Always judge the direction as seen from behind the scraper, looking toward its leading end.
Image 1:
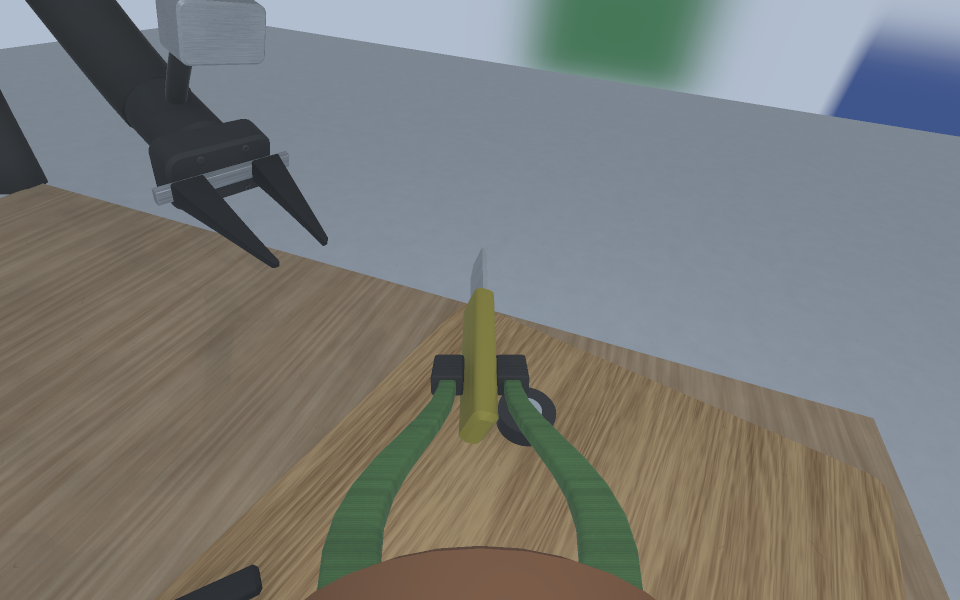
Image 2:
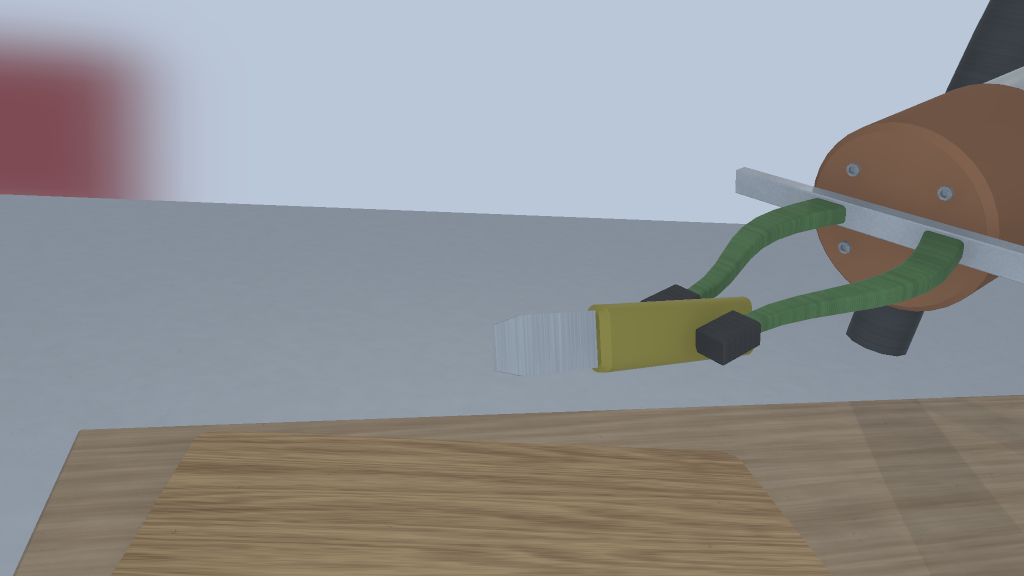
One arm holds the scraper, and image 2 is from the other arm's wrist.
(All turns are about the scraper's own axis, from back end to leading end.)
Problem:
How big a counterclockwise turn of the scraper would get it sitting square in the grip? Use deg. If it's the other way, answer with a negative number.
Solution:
22.1
